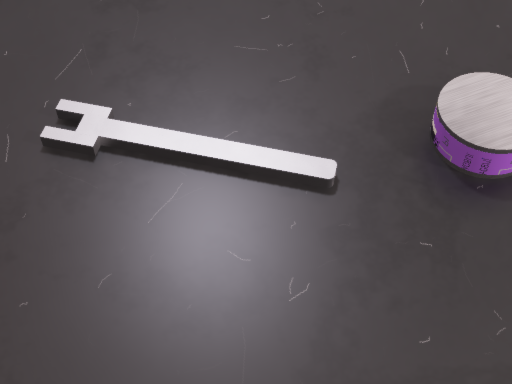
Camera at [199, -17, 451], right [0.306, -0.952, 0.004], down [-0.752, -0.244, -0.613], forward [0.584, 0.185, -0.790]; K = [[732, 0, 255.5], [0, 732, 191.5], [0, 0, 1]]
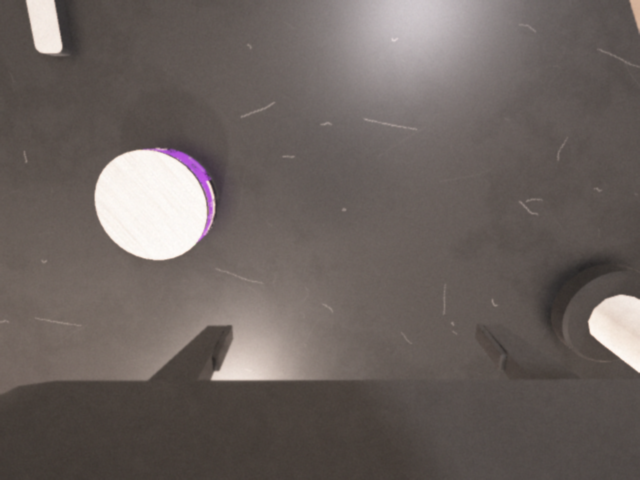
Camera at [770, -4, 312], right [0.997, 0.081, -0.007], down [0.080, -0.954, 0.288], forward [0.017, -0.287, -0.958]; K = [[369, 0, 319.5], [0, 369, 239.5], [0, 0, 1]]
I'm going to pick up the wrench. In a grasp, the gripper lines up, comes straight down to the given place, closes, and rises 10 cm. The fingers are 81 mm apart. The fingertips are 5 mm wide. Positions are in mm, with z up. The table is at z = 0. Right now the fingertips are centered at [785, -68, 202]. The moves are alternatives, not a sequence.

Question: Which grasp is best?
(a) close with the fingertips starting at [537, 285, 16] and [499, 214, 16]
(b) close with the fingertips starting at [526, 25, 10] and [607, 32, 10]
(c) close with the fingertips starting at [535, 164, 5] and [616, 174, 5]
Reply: (c)

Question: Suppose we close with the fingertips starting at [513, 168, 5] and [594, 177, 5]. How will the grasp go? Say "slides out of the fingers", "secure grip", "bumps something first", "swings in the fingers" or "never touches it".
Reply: secure grip

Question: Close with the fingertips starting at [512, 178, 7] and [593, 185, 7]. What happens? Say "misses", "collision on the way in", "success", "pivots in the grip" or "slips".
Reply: success

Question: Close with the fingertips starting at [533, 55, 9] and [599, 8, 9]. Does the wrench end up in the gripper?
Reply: No.

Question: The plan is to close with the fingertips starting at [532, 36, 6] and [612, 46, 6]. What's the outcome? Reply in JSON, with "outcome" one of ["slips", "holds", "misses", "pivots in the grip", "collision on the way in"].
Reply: {"outcome": "pivots in the grip"}

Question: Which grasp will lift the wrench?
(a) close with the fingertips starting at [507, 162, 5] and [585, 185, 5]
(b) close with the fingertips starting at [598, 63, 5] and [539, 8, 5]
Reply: (a)

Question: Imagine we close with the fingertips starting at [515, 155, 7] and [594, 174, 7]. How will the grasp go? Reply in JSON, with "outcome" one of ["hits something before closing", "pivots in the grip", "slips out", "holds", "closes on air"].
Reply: {"outcome": "holds"}

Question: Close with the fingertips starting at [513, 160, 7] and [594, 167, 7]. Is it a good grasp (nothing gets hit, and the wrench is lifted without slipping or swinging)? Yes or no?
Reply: Yes
